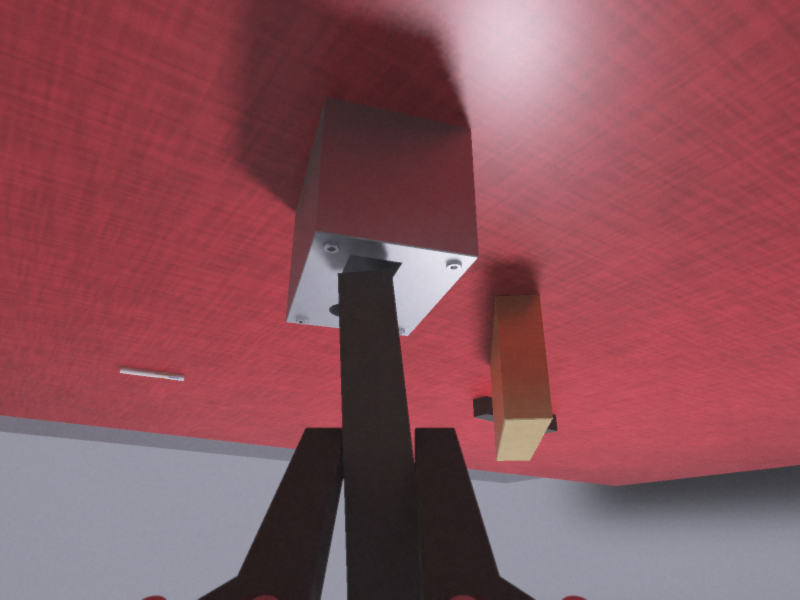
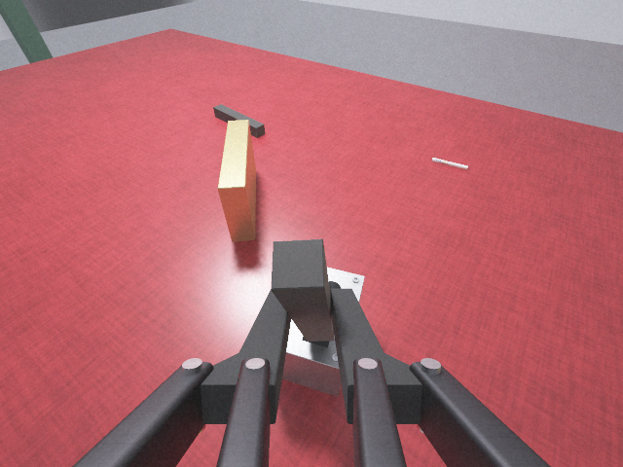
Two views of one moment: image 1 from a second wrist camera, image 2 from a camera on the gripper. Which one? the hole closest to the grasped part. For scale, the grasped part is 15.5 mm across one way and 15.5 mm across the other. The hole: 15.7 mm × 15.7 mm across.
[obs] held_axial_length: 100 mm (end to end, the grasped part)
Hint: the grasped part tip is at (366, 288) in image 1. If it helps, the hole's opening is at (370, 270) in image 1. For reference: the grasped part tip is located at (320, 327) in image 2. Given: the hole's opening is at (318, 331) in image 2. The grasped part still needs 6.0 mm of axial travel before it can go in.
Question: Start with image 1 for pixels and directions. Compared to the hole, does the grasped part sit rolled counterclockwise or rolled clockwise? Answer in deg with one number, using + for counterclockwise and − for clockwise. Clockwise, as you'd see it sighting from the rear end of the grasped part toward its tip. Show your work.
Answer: Across its tip, its midline runs from (340, 290) to (392, 286)
Matched to the hole, that would run from (340, 285) to (391, 291)
So it's rolled about 17° counterclockwise
Answer: 17
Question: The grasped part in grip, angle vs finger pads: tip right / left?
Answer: left
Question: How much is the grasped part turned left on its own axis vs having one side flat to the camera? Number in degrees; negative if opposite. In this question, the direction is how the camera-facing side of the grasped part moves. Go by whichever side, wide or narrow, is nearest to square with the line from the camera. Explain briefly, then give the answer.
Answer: Across its tip, its midline runs from (340, 290) to (392, 286)
Square to the camera, that would run from (340, 290) to (392, 286)
So it's rolled about 0°
Answer: 0
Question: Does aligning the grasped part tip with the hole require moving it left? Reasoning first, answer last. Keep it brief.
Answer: Tip at (366, 288), hole at (370, 270)
Gap along the axis ≈ 6.0 mm
Pushed straight in, it lands at (366, 270)
Its miss has a component of 3.3 px left
Scale that way ≈ 3.34 px/mm
Offset = 3.3 / 3.34 = 1.0 mm
Answer: no
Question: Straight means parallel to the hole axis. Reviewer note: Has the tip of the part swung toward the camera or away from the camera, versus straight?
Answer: The tip has swung 17° away from the camera.
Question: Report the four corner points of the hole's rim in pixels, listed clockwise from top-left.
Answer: (350, 254), (402, 262), (388, 285), (339, 278)
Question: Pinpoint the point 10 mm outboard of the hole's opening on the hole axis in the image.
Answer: (369, 301)
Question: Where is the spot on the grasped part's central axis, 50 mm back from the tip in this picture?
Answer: (377, 442)
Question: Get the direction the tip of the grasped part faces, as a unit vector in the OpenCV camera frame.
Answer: [-0.09, -0.75, 0.66]
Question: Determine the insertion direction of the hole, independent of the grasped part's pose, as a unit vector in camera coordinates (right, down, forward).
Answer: [0.00, -0.91, 0.42]
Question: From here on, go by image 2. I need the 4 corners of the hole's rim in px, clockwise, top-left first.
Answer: (309, 316), (334, 323), (327, 347), (301, 340)
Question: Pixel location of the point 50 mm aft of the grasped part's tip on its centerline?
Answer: (312, 305)
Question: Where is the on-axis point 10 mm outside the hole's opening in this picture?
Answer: (318, 323)
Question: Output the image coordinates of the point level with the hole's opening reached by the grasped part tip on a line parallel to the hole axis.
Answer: (320, 332)
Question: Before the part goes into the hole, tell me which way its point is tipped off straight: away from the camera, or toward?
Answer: Away
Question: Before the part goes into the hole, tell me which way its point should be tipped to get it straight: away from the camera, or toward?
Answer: Toward
